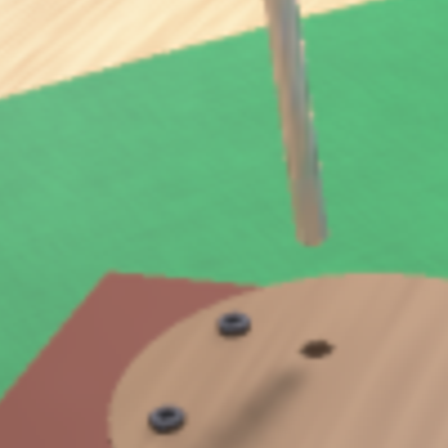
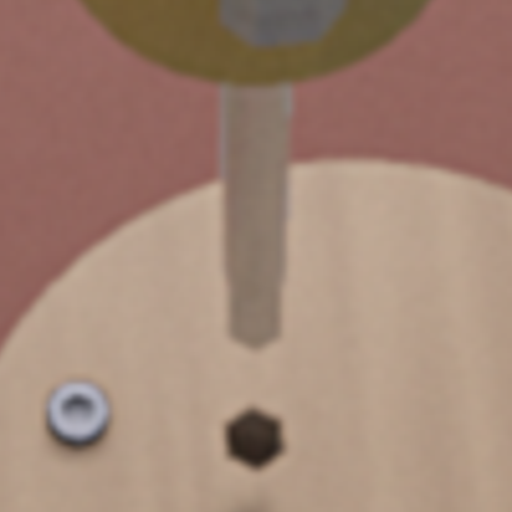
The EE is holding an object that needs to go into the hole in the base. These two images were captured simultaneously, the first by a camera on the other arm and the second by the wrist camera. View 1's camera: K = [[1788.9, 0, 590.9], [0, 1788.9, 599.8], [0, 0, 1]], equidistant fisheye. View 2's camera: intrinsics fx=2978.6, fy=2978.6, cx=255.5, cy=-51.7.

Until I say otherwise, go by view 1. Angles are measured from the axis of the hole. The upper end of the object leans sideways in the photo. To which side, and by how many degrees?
Left, 3°
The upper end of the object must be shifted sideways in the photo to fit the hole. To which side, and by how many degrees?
Right, 3°
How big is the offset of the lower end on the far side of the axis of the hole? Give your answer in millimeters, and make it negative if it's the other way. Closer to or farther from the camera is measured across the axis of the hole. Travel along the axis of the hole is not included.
+3.3
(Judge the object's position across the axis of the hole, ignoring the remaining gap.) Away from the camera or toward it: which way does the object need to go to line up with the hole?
toward
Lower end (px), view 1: (313, 240)
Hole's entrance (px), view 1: (316, 349)
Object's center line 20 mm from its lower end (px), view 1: (294, 101)
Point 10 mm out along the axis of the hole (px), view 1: (311, 284)
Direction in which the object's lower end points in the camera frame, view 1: [0.05, 0.78, 0.63]
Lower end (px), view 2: (255, 324)
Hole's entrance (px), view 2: (254, 439)
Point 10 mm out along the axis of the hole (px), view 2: (263, 392)
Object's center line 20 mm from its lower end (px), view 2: (255, 212)
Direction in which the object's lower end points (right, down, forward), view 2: [0.00, 0.47, 0.88]
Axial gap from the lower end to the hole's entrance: 14.7 mm
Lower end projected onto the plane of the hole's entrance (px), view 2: (243, 396)
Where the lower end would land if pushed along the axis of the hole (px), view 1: (320, 336)
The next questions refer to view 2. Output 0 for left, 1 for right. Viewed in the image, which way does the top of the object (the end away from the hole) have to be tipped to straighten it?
1
